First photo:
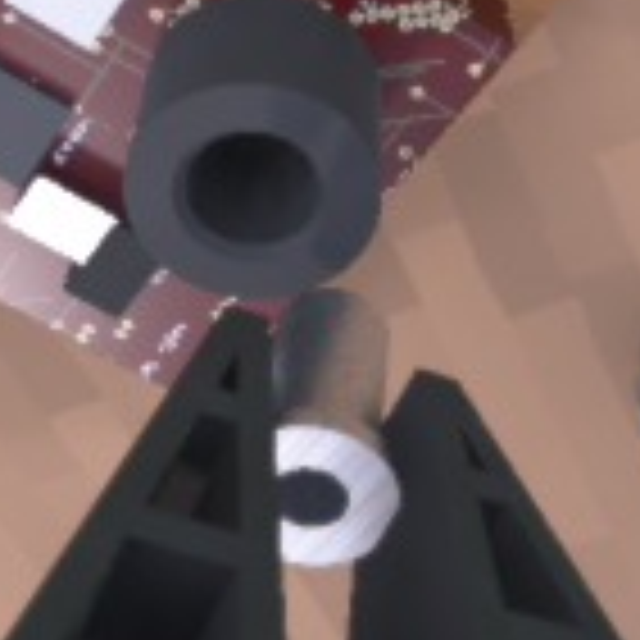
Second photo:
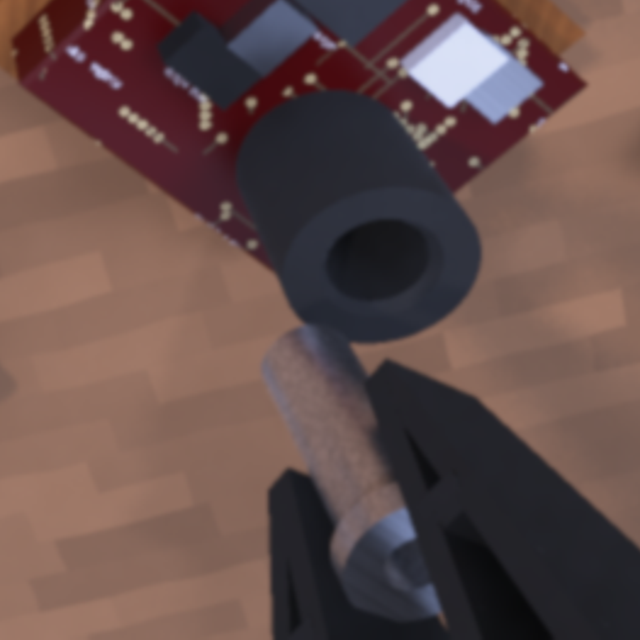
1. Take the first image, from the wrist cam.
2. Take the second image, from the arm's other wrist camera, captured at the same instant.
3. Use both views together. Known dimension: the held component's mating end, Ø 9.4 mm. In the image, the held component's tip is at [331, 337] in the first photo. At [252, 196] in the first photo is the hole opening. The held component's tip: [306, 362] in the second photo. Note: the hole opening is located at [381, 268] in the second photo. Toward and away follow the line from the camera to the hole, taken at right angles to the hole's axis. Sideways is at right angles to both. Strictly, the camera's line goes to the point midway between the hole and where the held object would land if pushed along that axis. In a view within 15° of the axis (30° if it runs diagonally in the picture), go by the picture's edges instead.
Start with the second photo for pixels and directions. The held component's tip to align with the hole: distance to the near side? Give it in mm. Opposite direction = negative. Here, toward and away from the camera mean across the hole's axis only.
0.4
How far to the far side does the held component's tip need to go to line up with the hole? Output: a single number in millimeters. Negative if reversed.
-0.4
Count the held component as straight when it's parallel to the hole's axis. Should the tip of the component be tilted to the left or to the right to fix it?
The tip should be tilted to the right.
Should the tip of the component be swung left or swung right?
It should be swung right.
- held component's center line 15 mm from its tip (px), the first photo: [314, 458]
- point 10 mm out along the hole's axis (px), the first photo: [244, 274]
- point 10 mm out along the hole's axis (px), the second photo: [429, 352]
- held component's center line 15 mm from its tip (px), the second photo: [388, 511]
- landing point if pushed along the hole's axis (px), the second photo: [283, 309]
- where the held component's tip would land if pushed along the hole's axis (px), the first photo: [332, 288]
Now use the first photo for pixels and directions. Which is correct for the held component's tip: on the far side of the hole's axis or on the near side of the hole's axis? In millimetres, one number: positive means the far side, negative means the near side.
8.6
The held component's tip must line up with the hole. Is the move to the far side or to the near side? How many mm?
near side, 8.6 mm
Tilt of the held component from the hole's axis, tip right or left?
right
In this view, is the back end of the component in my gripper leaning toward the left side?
Yes
